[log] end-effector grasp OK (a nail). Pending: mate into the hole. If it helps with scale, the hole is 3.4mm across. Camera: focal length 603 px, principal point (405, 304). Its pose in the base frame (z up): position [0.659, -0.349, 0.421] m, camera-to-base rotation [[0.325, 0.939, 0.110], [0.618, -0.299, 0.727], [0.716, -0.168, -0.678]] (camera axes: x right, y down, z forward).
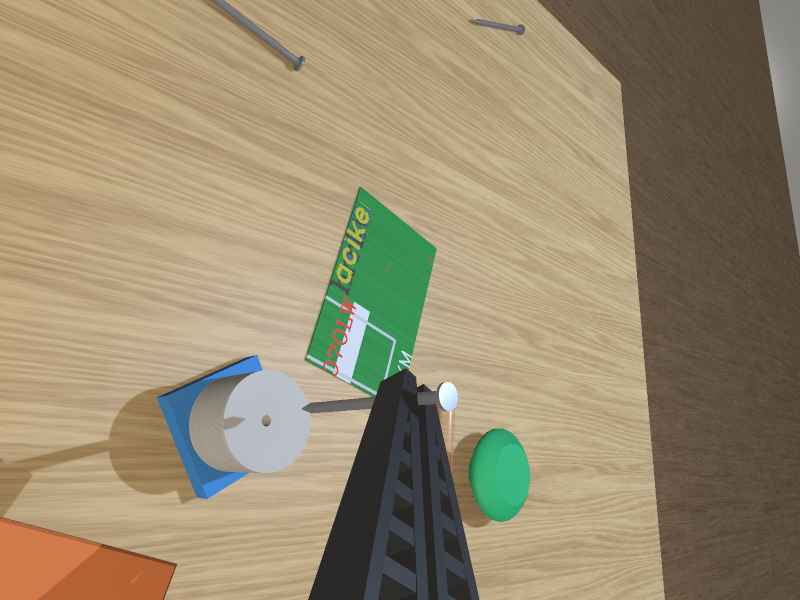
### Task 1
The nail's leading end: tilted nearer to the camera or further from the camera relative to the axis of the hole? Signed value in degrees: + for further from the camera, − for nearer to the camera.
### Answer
0.0
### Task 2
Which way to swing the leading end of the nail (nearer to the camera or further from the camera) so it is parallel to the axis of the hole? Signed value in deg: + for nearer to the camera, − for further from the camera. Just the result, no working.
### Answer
0.0
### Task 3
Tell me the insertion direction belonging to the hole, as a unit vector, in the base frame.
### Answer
[0.00, 0.00, -1.00]
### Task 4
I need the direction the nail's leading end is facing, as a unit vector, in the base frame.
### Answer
[0.00, 0.00, -1.00]
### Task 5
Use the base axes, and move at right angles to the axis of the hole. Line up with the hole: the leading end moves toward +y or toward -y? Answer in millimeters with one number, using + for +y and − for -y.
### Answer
-4.0
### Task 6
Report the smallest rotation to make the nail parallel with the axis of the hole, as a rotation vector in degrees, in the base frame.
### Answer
[0, 0, 0]
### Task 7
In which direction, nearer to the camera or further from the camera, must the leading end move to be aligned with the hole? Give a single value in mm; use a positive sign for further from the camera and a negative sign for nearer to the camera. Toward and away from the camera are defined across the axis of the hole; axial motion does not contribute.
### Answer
-3.2
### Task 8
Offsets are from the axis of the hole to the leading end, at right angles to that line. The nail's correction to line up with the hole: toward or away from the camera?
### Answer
Toward
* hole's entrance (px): (266, 420)
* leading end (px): (302, 408)
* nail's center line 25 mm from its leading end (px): (358, 404)
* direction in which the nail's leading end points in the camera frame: [-0.72, 0.17, 0.68]
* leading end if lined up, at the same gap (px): (293, 418)
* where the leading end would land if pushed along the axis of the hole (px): (274, 411)
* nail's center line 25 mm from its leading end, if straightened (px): (358, 404)
